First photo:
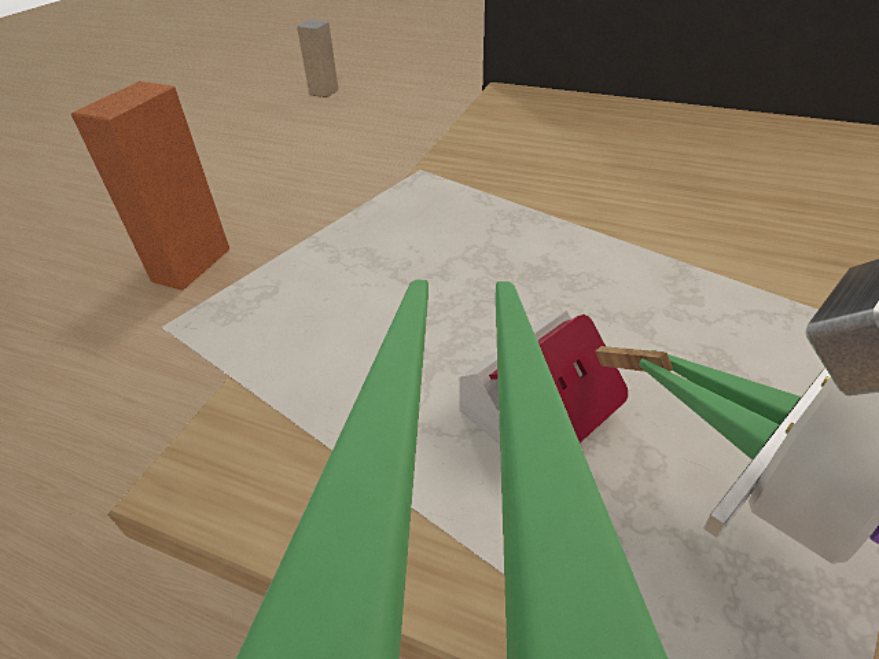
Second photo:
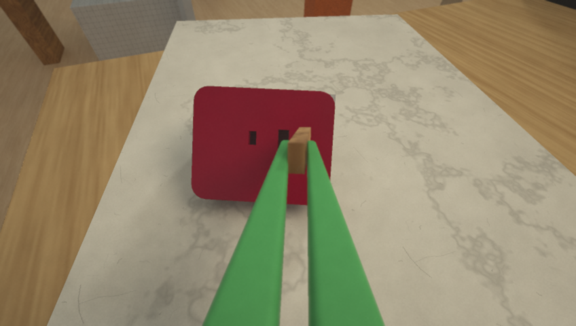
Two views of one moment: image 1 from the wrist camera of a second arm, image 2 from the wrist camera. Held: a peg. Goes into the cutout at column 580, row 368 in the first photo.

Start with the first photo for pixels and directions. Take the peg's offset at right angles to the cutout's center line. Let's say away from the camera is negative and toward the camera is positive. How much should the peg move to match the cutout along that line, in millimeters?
+9.3 mm
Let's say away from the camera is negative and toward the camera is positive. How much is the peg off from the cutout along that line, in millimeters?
-9.3 mm
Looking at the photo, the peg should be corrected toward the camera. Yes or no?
Yes
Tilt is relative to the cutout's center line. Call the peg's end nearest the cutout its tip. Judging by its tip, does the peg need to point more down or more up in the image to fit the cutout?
down
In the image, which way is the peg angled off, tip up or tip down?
Tip up
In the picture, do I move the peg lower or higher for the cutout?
Move it lower in the picture.
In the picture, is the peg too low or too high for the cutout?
It's too high in the picture.
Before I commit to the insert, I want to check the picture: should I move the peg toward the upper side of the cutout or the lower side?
Move it toward the lower side in the picture.
